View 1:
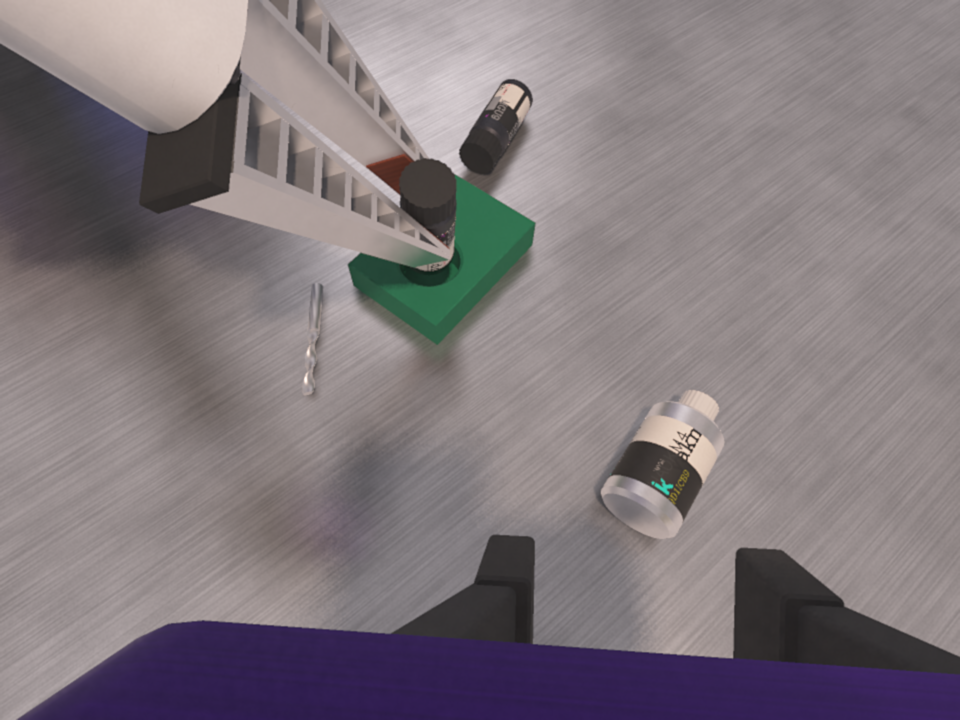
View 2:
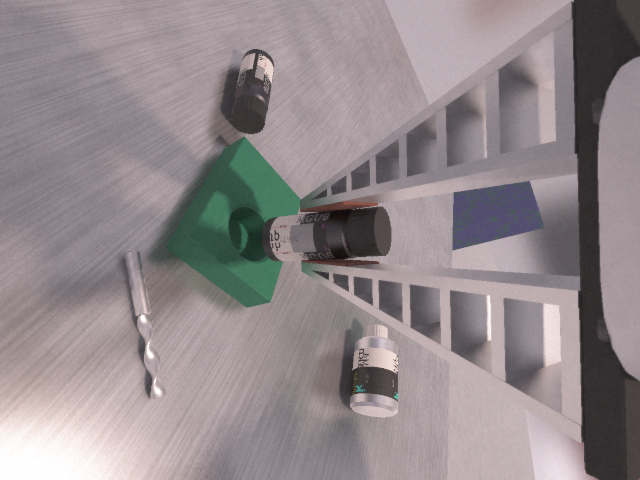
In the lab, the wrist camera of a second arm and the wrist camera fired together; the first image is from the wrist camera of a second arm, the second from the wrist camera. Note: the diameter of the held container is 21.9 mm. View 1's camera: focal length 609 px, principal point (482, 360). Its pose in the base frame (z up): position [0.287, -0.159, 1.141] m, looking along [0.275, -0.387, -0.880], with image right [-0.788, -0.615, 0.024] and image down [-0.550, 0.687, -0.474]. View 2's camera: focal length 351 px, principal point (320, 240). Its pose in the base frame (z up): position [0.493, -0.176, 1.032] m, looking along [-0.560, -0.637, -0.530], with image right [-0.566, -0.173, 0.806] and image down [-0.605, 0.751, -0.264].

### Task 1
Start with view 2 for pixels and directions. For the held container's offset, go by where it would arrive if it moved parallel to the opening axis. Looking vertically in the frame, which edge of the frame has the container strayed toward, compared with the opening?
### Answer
The bottom edge
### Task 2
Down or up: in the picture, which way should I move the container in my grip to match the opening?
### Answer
up
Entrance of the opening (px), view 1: (429, 259)
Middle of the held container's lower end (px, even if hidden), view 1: (428, 254)
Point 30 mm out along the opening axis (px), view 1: (425, 216)
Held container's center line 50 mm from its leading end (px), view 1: (428, 194)
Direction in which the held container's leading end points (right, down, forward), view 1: [-0.08, 0.28, 0.96]
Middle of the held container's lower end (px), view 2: (272, 239)
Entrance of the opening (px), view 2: (252, 232)
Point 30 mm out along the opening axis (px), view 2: (297, 215)
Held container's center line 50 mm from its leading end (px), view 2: (365, 232)
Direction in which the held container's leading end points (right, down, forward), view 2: [-0.86, 0.06, 0.50]
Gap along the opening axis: 1.19 cm
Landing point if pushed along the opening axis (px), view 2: (255, 245)
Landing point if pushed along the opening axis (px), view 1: (430, 270)
